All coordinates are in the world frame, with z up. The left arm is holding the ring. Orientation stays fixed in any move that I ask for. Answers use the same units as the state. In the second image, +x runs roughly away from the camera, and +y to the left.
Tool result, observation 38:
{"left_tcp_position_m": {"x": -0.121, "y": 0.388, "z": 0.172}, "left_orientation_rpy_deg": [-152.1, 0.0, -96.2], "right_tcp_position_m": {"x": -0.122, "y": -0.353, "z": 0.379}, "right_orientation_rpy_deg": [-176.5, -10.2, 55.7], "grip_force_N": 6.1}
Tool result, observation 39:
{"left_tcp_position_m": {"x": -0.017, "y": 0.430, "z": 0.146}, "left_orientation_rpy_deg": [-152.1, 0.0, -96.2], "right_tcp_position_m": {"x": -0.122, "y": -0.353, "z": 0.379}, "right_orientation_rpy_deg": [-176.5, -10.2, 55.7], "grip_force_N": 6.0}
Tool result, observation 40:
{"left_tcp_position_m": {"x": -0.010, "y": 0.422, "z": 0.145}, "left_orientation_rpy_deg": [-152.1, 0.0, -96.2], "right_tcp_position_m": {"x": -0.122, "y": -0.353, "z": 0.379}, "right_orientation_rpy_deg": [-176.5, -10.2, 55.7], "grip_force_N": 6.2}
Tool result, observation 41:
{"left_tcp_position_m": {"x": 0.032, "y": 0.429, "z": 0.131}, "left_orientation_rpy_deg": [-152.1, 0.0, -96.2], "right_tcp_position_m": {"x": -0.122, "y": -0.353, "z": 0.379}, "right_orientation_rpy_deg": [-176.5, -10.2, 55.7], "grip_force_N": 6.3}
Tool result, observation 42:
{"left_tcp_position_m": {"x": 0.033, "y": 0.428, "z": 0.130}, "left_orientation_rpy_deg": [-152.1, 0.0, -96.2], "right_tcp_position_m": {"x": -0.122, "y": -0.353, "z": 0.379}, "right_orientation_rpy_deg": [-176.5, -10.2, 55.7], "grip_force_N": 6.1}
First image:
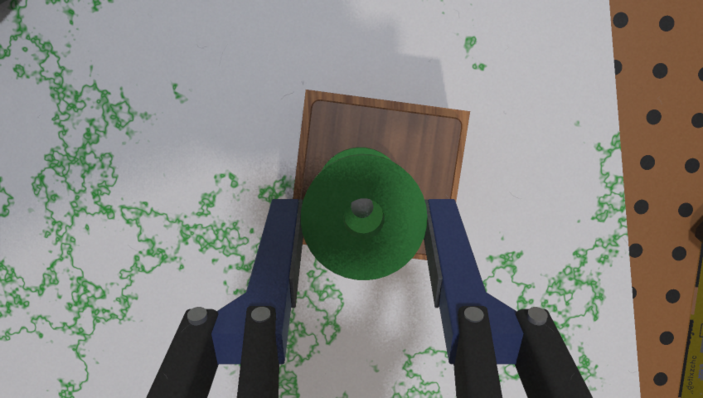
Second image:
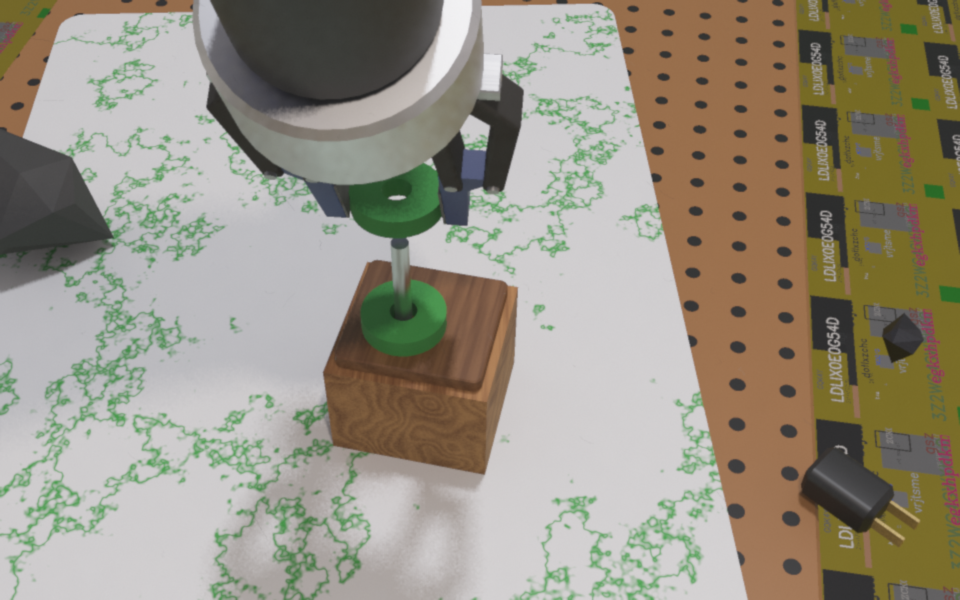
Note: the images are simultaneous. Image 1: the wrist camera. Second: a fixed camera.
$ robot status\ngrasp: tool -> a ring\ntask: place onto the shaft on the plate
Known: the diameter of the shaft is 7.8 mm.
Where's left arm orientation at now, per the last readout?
[-152.1, 0.0, -96.2]

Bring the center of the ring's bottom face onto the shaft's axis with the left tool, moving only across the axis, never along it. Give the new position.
{"x": 0.032, "y": 0.428, "z": 0.130}

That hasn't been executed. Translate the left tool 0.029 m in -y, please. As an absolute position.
{"x": 0.033, "y": 0.399, "z": 0.130}
